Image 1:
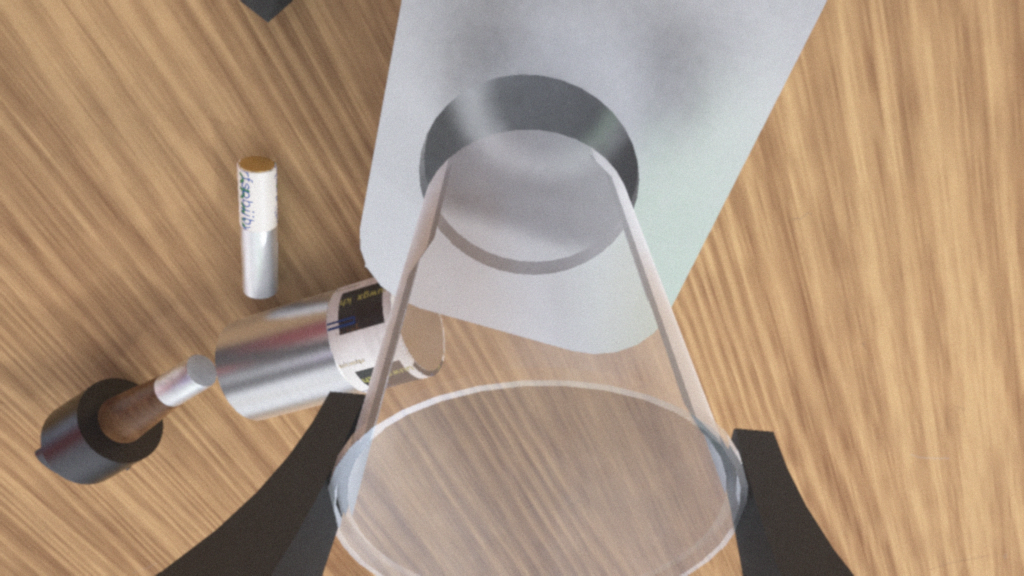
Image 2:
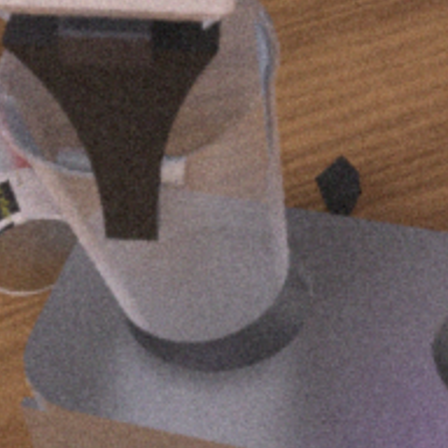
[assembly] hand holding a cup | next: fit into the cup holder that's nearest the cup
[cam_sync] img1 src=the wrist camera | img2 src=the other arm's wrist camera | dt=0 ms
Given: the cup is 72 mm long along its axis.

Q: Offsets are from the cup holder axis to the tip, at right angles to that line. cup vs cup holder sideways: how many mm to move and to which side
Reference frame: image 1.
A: 1.1 mm, left
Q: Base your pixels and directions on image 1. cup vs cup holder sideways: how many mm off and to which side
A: 1.1 mm, right
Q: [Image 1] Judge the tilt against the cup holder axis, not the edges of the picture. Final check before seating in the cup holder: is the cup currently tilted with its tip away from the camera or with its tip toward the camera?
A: It is tilted with its tip 6° toward the camera.
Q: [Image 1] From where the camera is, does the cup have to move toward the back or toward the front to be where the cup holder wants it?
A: front
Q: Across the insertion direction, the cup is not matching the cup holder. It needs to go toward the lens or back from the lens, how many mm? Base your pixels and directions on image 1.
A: Toward the lens, 3.3 mm.
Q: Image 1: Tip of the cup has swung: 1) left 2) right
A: 1
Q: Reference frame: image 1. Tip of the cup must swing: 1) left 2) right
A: 2
